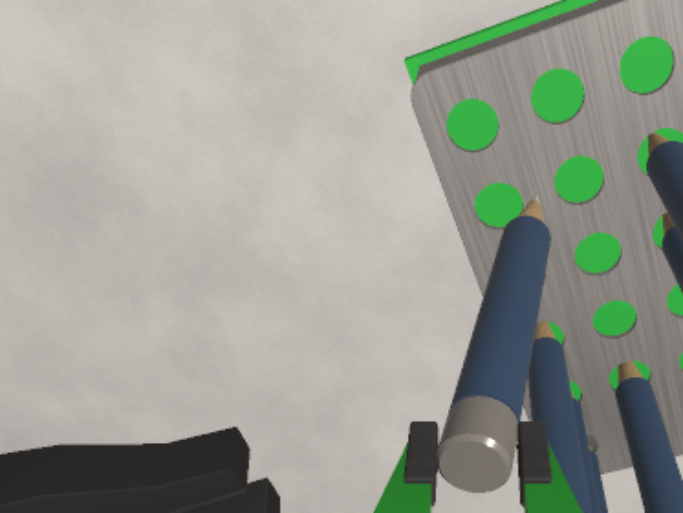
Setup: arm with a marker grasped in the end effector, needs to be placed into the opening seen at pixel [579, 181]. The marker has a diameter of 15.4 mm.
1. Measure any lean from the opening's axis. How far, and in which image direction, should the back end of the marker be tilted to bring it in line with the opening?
8° to the right
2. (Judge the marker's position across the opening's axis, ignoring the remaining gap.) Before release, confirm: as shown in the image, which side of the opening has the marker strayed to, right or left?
Left
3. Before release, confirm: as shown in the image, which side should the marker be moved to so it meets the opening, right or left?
Right
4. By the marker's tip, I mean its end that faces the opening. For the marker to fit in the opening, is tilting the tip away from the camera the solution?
No
